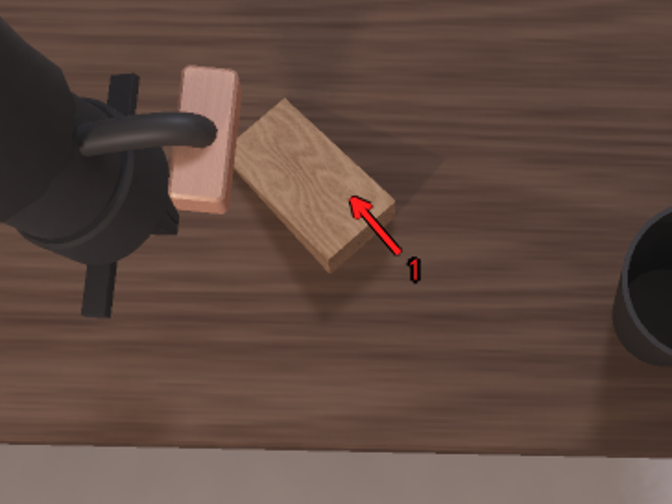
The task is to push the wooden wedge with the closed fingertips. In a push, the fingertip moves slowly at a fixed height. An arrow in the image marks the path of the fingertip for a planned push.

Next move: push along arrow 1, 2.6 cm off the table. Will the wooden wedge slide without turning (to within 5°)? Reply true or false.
false
